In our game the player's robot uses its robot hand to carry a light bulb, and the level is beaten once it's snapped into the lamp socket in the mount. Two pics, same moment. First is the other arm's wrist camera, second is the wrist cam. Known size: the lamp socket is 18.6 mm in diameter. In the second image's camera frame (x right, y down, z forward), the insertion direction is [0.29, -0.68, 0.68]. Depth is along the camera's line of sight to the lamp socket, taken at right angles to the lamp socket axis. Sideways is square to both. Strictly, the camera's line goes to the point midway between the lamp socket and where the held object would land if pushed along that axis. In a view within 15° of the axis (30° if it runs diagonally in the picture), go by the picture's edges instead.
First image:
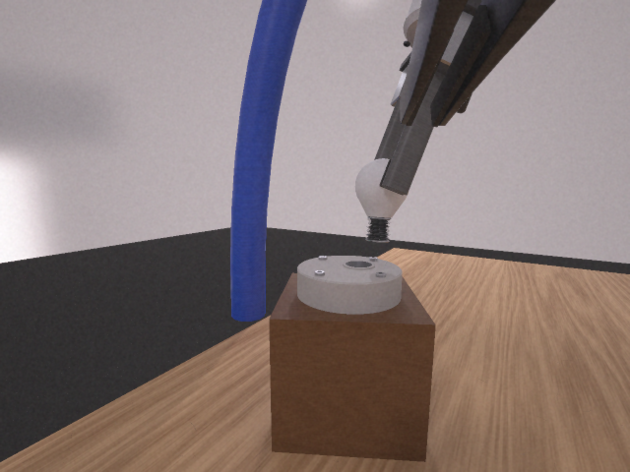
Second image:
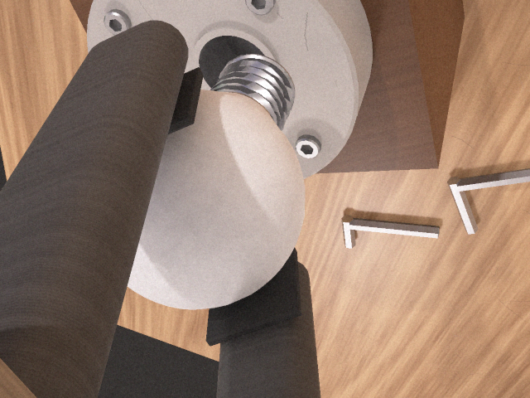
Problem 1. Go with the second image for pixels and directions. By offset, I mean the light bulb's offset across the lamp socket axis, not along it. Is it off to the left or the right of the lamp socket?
right
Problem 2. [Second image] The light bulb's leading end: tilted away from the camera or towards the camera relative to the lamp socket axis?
away
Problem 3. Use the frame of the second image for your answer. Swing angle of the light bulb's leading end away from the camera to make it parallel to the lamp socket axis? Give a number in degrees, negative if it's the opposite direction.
-5.6
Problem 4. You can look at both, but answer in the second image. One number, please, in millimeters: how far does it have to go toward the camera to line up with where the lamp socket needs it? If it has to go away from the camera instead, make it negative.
-11.7 mm
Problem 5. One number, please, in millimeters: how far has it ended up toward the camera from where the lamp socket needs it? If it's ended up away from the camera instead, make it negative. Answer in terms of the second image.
+11.7 mm
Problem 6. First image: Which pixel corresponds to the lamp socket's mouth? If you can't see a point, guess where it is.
(358, 264)
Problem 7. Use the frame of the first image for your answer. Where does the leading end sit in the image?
(377, 241)
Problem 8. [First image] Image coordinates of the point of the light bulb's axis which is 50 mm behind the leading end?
(383, 169)
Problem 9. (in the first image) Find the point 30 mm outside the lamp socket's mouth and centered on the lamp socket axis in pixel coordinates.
(359, 221)
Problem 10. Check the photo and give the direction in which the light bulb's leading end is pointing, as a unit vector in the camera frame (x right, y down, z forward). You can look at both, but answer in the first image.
[-0.06, 0.99, 0.09]
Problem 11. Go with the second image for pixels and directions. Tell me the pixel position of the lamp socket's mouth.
(235, 70)
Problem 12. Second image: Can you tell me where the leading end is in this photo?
(258, 88)
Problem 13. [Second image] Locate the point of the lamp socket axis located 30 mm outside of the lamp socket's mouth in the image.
(189, 148)
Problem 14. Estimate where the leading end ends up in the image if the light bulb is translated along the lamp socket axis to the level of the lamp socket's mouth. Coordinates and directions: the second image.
(278, 49)
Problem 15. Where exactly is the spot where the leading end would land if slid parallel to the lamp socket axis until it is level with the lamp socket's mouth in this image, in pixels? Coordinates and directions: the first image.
(376, 263)
